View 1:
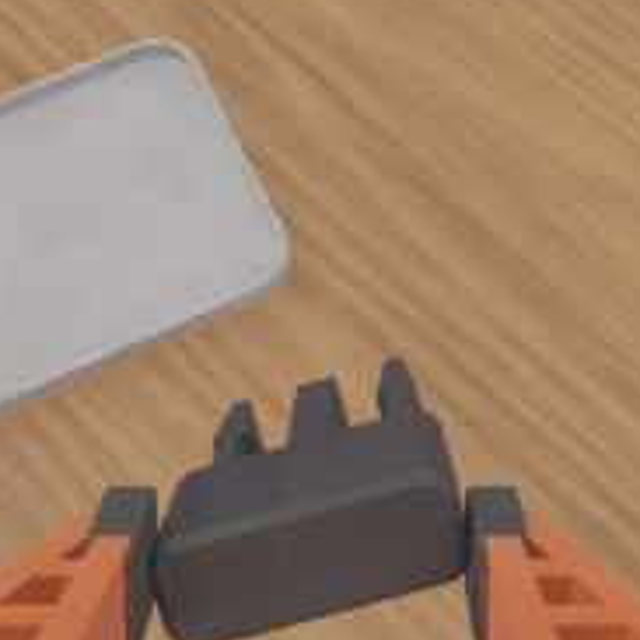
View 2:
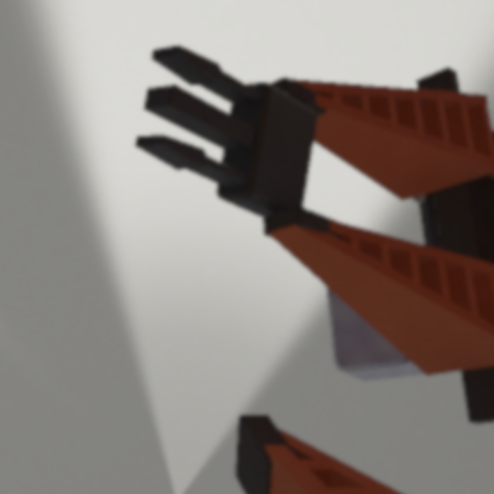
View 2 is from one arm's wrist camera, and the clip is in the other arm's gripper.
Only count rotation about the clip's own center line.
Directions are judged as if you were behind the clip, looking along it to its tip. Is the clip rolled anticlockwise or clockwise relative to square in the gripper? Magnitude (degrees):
16.0° anticlockwise
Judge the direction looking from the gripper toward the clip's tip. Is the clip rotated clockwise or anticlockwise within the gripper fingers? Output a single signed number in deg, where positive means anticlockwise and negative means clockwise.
16.0
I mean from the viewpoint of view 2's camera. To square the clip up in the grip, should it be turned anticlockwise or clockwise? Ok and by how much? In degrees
16.0° anticlockwise
